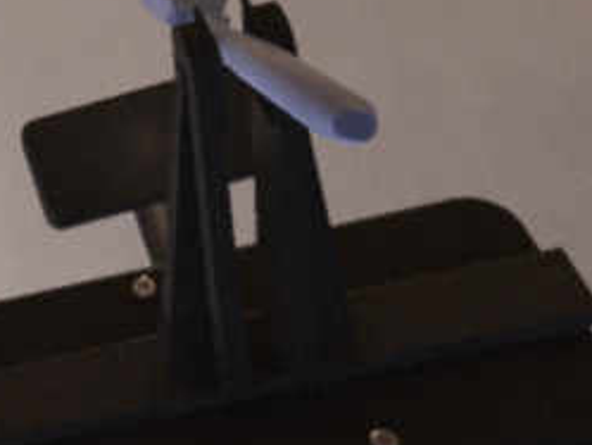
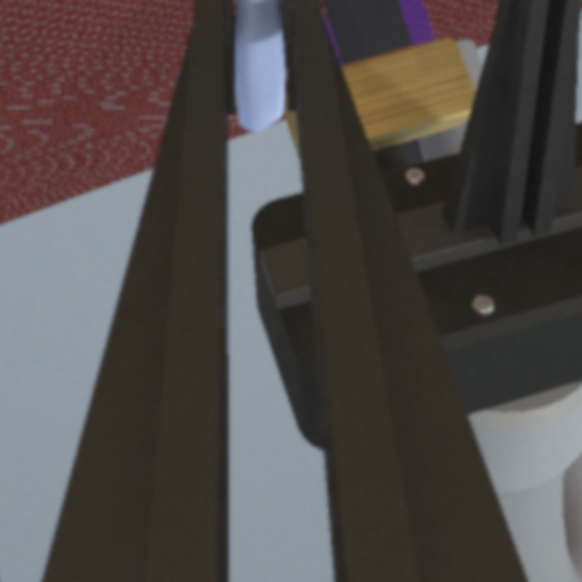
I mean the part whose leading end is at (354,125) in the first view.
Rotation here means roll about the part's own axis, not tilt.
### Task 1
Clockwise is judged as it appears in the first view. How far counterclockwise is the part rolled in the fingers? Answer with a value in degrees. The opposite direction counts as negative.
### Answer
-29
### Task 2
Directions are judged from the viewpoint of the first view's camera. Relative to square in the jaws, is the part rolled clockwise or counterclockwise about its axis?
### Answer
clockwise
